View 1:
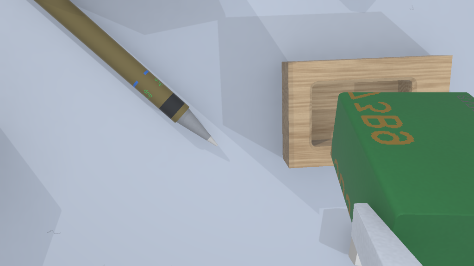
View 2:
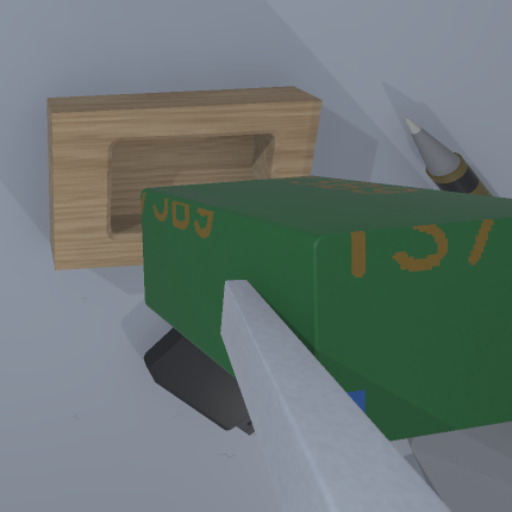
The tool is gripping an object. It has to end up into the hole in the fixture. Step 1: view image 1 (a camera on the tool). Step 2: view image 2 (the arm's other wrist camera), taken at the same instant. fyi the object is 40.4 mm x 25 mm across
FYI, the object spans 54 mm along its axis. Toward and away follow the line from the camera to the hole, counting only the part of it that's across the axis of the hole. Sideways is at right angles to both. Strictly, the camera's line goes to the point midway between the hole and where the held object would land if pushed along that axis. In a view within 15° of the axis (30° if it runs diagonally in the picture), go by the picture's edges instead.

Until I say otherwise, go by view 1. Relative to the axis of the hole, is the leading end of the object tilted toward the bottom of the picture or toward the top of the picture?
up
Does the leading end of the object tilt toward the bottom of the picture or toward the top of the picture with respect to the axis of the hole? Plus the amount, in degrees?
19° up
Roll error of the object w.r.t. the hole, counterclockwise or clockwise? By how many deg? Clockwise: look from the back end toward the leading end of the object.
1° clockwise
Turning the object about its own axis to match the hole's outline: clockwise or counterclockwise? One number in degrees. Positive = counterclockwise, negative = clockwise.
1
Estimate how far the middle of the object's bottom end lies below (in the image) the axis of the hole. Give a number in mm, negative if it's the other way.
-0.5
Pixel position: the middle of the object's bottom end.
[395, 126]
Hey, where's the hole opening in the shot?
[362, 114]
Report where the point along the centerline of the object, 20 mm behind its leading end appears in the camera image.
[419, 161]
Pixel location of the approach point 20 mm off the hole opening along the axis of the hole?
[385, 124]
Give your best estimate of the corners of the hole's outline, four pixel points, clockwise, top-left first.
[312, 84], [414, 79], [409, 142], [312, 147]
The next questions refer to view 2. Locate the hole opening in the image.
[192, 187]
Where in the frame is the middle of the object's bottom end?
[233, 240]
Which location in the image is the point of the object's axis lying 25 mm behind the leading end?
[309, 268]
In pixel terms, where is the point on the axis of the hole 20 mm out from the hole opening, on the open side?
[221, 223]
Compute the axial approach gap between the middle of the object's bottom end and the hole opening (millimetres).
26.6
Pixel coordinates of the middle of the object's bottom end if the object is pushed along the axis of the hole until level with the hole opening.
[192, 189]
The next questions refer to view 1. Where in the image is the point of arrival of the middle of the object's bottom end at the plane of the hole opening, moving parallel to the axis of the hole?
[362, 113]
